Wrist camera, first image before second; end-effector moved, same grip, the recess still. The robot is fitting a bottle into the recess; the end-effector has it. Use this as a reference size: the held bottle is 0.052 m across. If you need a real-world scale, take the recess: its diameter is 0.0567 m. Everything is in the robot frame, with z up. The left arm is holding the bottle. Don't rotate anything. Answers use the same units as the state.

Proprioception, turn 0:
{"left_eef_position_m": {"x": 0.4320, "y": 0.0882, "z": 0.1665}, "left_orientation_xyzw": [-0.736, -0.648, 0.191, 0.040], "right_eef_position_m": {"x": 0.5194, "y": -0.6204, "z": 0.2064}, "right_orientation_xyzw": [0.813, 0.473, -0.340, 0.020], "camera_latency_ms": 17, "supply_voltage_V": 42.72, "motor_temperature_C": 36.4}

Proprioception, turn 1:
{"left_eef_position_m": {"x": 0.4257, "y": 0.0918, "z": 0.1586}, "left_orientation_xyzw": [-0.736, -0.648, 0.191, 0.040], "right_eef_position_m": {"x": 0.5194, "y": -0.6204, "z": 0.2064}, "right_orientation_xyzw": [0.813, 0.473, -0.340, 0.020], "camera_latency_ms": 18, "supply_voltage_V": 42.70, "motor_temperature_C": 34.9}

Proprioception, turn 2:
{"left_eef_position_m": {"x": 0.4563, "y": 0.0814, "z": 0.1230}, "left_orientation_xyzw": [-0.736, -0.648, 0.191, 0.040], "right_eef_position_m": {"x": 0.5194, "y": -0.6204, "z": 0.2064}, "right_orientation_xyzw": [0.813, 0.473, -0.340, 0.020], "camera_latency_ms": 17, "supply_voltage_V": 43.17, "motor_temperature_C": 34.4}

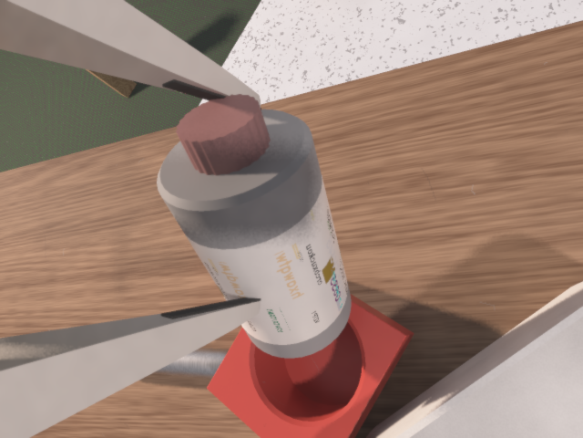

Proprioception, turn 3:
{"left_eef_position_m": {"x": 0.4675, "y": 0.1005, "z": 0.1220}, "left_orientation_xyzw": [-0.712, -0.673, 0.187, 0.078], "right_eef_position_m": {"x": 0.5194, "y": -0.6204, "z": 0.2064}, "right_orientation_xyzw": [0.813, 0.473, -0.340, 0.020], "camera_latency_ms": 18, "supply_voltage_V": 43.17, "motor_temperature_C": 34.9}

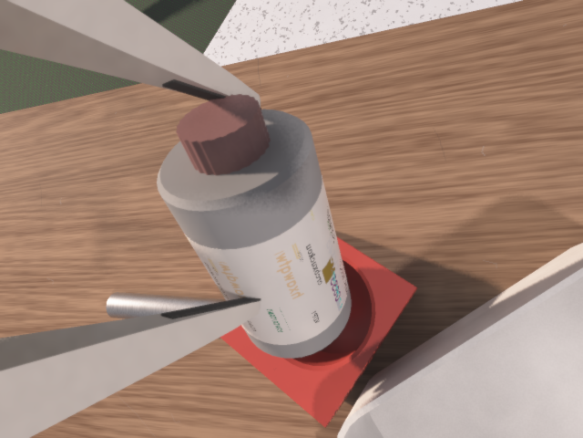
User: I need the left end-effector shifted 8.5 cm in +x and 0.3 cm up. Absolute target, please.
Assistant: {"x": 0.5525, "y": 0.1005, "z": 0.1250}
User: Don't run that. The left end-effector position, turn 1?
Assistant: {"x": 0.4257, "y": 0.0918, "z": 0.1586}
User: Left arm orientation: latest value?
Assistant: [-0.712, -0.673, 0.187, 0.078]
